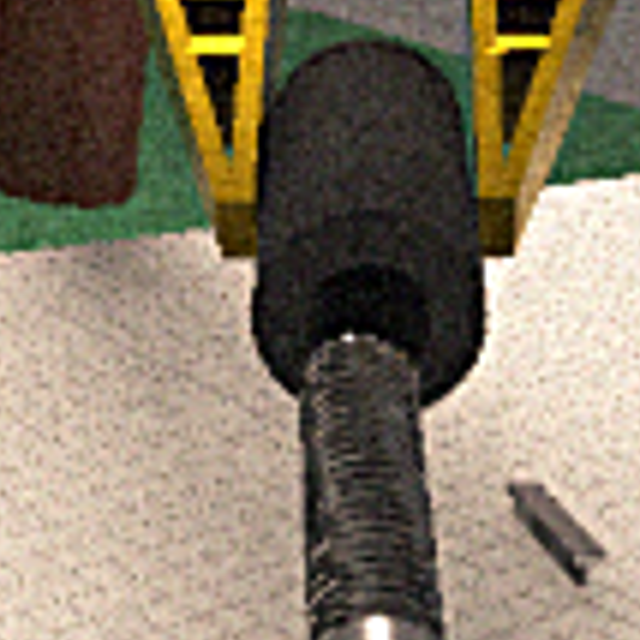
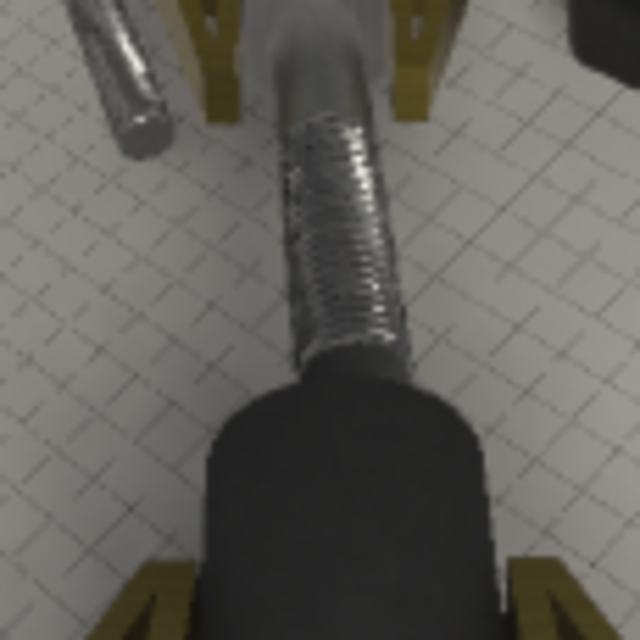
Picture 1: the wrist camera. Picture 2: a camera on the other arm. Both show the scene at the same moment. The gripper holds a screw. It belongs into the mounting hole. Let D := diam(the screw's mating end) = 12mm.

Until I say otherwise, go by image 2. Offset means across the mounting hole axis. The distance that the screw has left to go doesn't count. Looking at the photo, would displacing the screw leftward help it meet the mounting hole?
Yes
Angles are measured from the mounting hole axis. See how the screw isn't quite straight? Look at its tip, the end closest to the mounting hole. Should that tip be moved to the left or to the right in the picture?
Left
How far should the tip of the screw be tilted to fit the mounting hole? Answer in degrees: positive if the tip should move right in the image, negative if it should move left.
-2°
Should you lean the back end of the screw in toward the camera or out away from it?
toward
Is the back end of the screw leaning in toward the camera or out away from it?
away
